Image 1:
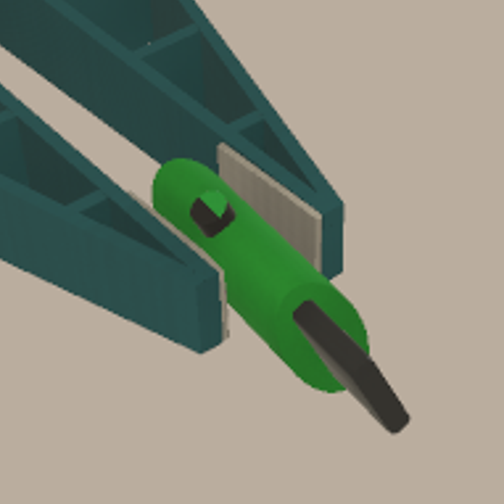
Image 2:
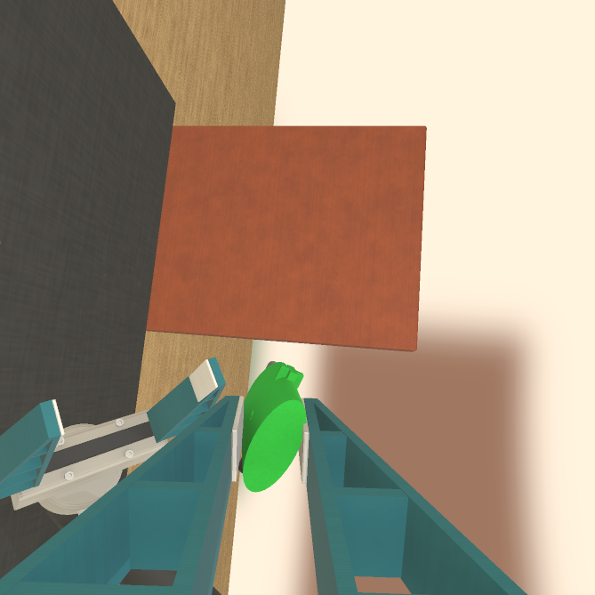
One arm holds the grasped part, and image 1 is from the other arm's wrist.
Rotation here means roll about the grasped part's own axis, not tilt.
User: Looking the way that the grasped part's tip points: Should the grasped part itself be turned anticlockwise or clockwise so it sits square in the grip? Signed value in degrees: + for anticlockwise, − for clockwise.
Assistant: 24.6
